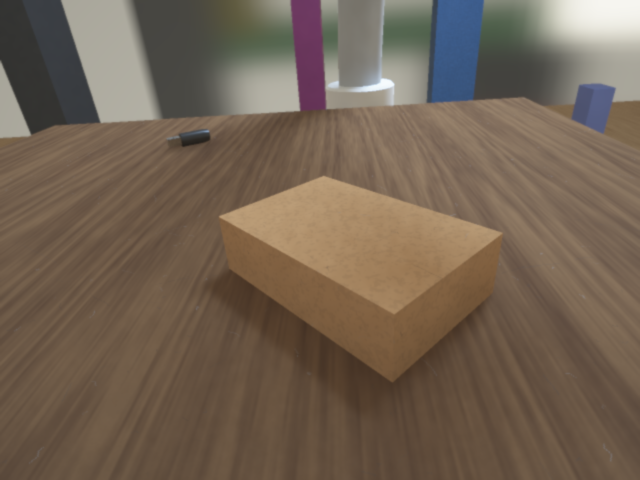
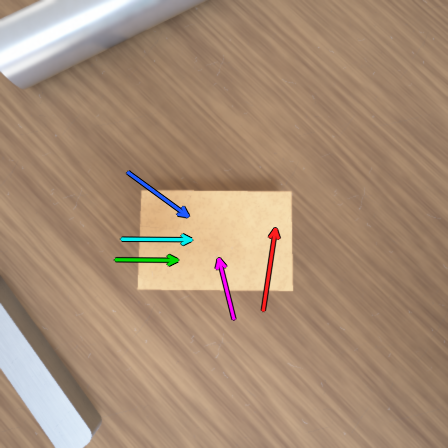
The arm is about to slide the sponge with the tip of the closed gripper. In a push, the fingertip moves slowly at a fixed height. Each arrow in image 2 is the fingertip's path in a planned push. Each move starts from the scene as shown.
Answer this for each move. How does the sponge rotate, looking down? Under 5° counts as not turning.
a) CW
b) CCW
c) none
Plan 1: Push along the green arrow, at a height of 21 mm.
b
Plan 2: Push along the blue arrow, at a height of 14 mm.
b
